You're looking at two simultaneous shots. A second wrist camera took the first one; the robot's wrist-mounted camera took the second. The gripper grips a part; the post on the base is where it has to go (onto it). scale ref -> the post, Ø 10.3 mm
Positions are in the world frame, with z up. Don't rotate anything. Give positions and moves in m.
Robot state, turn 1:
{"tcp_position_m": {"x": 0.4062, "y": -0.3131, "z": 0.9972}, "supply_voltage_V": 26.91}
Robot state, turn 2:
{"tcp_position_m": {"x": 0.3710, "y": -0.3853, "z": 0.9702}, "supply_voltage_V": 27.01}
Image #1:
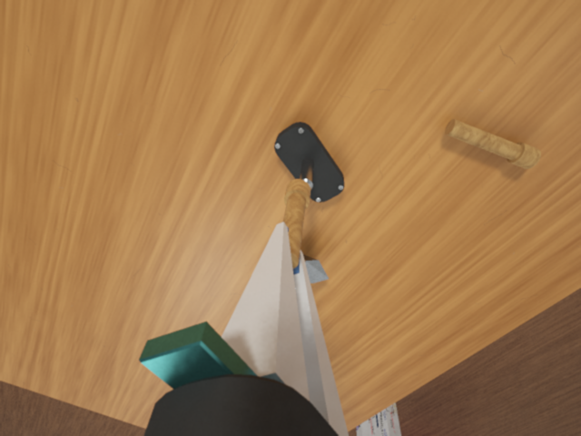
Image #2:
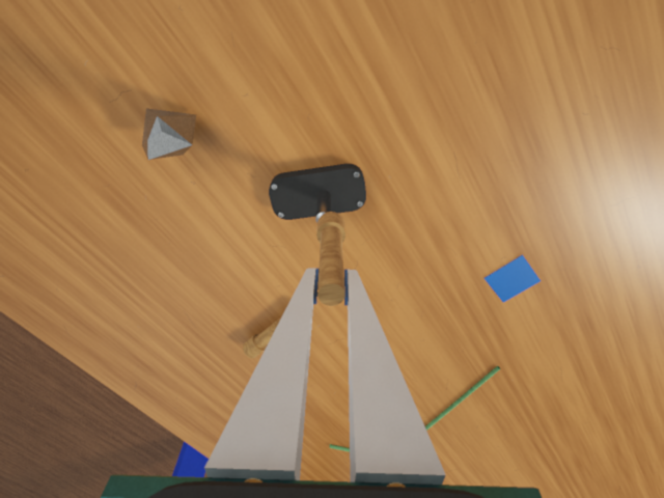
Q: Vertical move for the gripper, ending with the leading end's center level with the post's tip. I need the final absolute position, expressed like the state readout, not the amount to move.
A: {"x": 0.3710, "y": -0.3853, "z": 0.9599}
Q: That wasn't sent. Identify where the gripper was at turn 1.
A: {"x": 0.4062, "y": -0.3131, "z": 0.9972}
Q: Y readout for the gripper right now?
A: -0.3853
